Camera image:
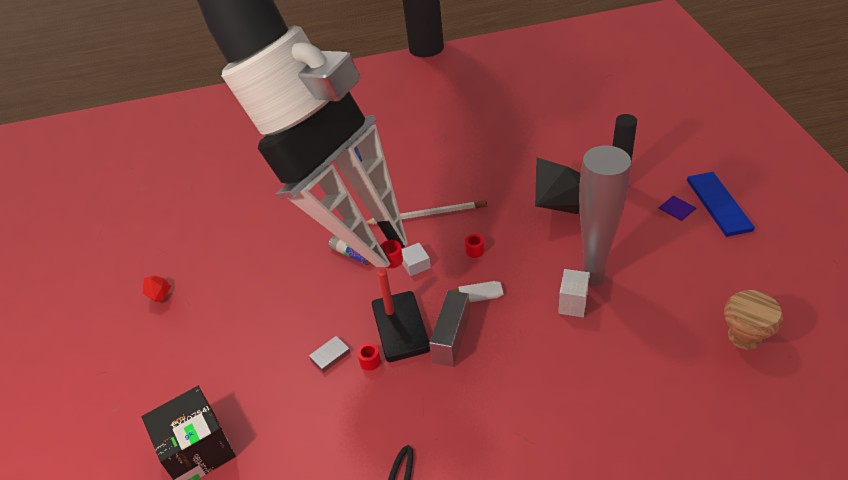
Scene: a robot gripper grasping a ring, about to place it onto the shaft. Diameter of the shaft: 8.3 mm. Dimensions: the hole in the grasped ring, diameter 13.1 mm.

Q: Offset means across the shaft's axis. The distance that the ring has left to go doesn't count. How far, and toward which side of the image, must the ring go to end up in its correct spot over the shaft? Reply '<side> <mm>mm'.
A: left 10.6mm
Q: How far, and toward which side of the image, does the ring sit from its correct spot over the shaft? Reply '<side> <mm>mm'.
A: right 10.6mm
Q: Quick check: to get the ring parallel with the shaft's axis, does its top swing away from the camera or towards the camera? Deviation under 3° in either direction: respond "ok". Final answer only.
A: ok
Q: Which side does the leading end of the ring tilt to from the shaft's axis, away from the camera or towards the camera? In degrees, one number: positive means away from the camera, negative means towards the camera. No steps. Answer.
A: 0
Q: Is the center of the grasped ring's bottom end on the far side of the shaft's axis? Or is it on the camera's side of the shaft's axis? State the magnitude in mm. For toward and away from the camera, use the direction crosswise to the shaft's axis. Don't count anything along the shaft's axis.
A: 3.8 mm to the camera's side
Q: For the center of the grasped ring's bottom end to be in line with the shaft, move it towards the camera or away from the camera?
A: Away
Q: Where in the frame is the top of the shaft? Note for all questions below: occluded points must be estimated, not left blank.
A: (382, 271)
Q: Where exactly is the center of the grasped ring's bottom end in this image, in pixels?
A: (392, 260)
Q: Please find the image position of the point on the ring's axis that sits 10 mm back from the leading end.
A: (390, 252)
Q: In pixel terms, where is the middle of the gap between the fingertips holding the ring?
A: (392, 255)
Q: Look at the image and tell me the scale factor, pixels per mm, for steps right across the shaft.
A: 1.1
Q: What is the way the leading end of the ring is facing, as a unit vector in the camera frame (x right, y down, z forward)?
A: [0.09, 0.70, 0.71]
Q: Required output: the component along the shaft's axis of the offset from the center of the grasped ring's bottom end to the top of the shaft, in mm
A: 15.1
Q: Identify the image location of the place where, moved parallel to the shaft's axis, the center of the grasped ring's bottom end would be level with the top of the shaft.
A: (394, 272)
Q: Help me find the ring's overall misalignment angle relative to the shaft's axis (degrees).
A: 0
